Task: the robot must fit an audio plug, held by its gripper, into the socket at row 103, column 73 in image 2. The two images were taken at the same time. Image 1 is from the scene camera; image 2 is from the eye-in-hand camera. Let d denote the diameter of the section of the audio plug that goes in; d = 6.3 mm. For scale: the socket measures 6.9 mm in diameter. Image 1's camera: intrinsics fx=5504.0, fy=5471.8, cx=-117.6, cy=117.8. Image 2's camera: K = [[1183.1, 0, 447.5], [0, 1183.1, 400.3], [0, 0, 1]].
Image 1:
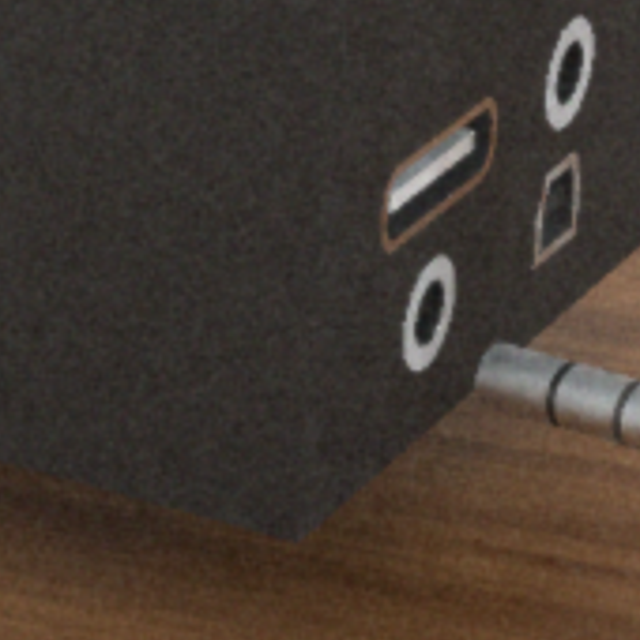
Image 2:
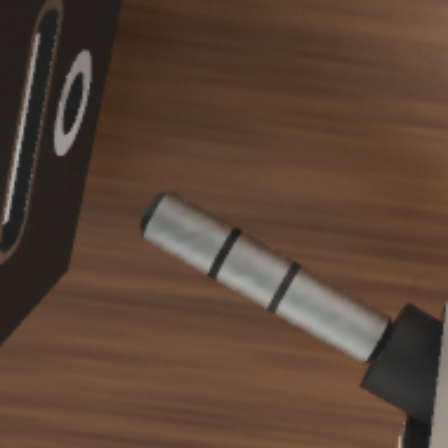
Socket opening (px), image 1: [429, 313]
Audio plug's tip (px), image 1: [487, 372]
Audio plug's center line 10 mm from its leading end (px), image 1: [574, 396]
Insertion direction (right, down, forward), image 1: [-0.87, -0.22, 0.45]
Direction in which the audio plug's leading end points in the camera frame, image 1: [-0.74, -0.20, 0.64]
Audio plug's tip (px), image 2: [150, 210]
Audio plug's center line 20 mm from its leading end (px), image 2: [307, 300]
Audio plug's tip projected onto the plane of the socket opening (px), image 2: [58, 182]
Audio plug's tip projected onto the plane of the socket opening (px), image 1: [389, 347]

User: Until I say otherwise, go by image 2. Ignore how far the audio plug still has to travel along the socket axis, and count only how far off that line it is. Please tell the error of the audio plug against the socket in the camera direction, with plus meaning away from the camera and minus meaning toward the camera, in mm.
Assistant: +2.9 mm

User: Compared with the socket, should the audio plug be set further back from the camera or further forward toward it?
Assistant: Further forward

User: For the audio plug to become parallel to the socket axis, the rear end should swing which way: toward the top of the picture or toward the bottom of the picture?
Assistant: Up

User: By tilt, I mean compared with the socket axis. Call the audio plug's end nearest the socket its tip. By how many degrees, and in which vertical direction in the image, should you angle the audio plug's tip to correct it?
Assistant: 13.2° down
